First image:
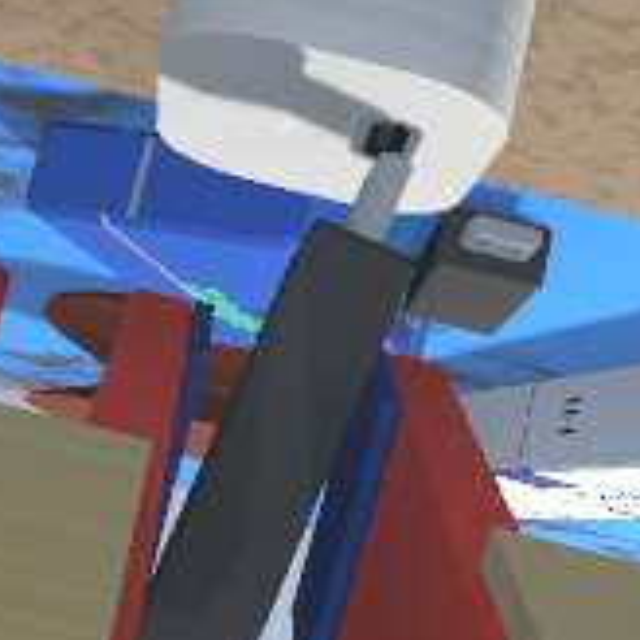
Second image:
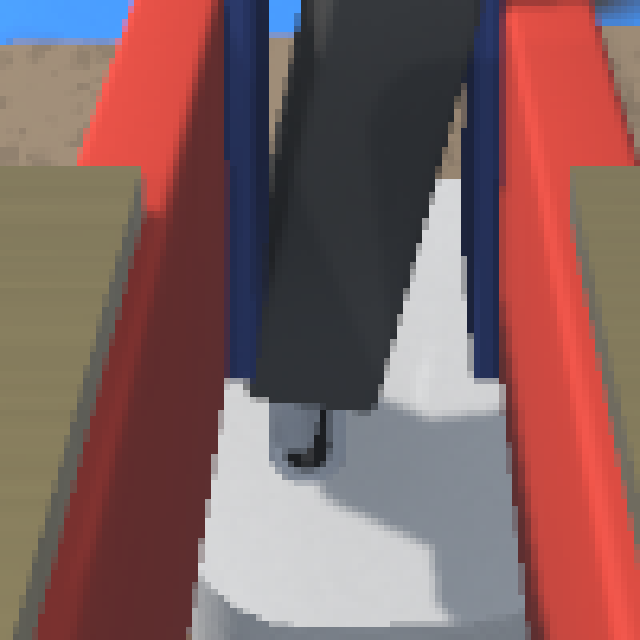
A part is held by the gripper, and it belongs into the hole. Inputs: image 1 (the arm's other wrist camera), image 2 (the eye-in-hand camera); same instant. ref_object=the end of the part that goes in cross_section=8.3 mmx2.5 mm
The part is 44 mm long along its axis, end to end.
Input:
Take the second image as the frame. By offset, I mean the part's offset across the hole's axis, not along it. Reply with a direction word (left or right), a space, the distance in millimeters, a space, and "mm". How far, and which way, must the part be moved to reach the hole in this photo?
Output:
right 0.7 mm
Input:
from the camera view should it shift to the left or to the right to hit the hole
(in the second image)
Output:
to the right
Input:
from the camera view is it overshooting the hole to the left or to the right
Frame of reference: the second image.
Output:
to the left
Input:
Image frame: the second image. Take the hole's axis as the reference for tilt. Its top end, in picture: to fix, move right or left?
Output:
left
